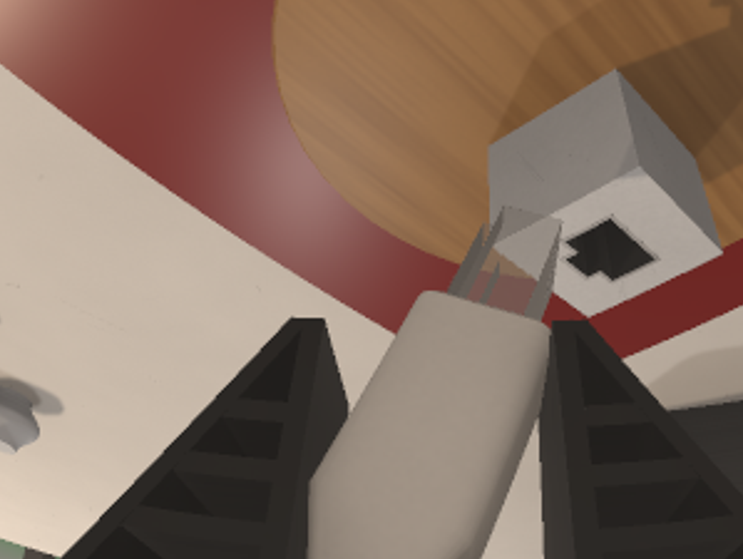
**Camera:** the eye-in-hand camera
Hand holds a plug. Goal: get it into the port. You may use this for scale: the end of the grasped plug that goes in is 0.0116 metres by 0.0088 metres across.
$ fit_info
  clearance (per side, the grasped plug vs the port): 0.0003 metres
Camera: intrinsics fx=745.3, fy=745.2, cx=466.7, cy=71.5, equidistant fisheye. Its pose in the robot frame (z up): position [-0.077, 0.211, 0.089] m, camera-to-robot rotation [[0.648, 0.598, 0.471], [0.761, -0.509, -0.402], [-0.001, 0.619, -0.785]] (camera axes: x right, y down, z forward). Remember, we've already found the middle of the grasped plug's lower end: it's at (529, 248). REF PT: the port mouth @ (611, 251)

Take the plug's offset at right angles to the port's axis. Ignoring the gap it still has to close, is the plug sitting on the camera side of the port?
Yes
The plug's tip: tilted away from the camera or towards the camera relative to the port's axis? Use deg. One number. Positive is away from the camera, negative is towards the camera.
10
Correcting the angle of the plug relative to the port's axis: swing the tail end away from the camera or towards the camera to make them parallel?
Away
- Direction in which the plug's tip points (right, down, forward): [0.35, -0.49, 0.80]
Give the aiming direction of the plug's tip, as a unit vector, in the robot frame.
[0.31, 0.20, -0.93]
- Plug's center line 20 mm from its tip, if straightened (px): (540, 408)
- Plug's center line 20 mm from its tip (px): (467, 386)
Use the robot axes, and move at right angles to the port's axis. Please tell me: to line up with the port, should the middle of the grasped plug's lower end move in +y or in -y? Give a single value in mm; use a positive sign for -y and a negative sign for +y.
-1
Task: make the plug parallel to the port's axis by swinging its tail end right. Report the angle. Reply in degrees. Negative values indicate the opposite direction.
19
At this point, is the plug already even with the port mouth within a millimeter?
No
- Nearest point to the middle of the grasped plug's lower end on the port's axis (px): (621, 313)
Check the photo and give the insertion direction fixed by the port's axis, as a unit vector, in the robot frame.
[0.00, 0.00, -1.00]
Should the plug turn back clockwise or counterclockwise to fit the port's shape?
counterclockwise
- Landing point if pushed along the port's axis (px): (524, 182)
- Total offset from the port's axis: 19 mm
